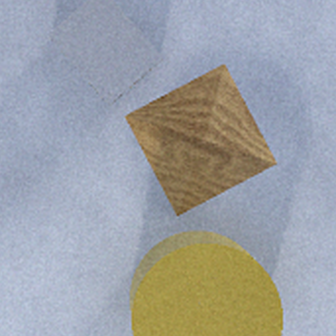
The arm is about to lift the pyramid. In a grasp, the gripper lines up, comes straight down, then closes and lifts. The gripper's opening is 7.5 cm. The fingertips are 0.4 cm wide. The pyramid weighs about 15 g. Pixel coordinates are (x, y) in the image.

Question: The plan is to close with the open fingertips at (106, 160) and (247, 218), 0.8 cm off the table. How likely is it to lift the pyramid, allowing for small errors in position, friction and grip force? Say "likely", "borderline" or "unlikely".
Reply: unlikely
